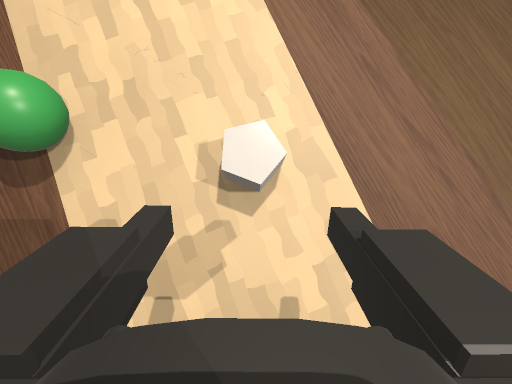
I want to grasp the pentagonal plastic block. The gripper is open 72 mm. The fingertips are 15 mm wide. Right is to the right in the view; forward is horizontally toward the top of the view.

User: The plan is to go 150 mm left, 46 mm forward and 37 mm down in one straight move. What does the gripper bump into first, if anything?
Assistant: Nothing
